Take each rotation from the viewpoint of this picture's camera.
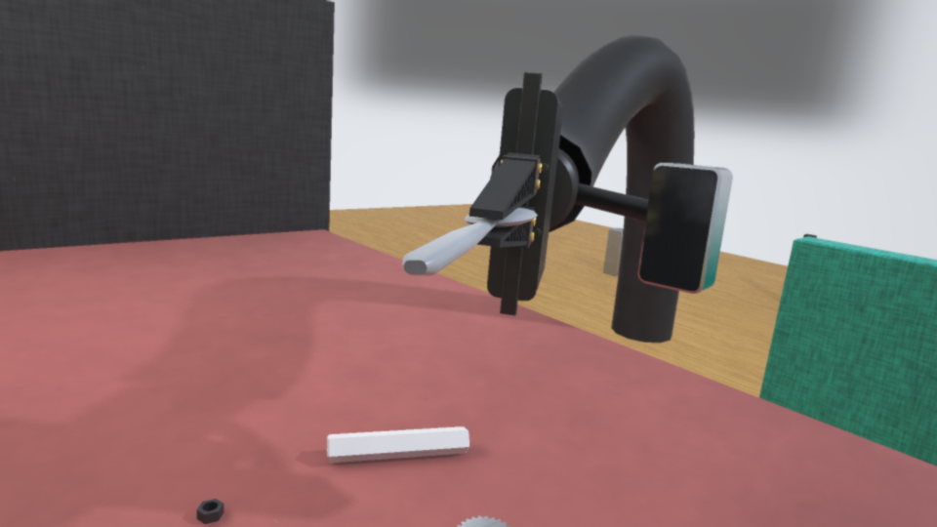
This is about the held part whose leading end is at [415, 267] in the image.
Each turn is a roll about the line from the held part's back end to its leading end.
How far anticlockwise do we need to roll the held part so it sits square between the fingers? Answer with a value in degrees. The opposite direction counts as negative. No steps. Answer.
-7
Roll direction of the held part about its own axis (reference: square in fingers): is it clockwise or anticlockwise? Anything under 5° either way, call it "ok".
Anticlockwise
